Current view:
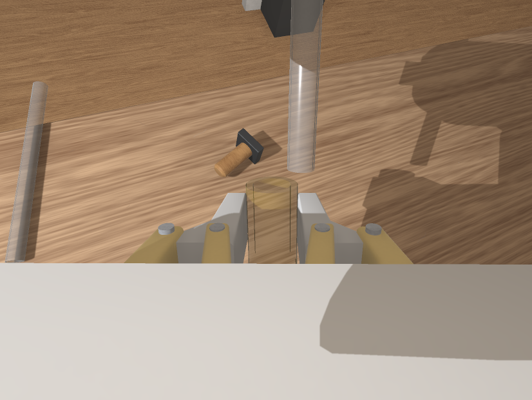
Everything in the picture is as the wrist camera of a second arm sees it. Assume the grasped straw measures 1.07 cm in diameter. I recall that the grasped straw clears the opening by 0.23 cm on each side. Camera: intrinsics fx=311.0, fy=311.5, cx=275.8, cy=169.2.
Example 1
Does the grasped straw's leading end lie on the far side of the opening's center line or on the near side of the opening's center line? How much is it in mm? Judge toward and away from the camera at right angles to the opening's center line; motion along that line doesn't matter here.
Near side, 2 mm
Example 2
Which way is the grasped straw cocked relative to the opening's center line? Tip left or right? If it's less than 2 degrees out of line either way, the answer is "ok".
ok
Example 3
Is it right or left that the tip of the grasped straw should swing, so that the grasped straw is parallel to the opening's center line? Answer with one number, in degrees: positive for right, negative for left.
1
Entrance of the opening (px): (271, 184)
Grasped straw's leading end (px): (300, 169)
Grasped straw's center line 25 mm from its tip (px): (303, 104)
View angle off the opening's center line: 71 degrees
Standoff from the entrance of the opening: 7 mm
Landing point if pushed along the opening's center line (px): (300, 185)
